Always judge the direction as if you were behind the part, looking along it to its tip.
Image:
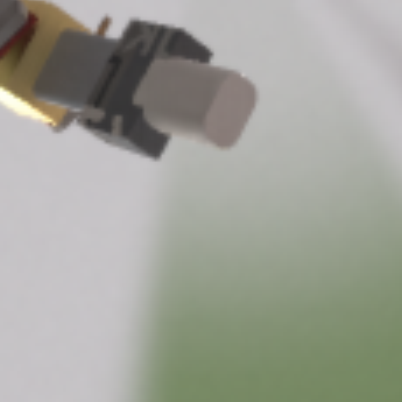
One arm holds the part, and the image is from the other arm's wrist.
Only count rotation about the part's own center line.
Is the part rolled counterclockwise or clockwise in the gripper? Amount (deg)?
13 degrees clockwise
